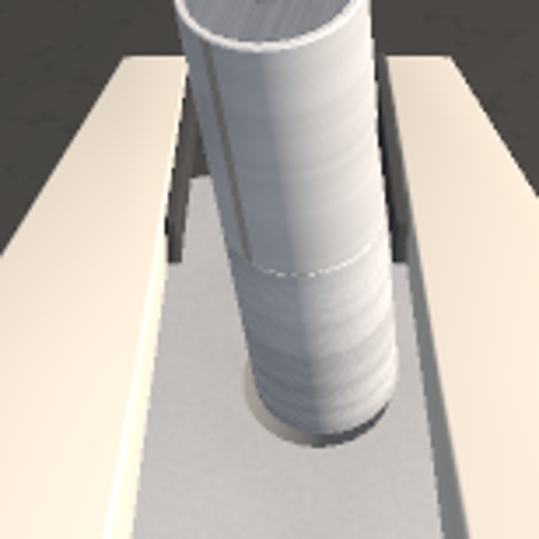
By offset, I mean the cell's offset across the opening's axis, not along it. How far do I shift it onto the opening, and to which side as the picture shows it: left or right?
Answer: 1.1 mm to the left
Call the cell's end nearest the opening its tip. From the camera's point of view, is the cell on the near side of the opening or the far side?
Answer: The near side.
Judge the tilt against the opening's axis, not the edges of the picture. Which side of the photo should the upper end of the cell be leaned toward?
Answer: The right.
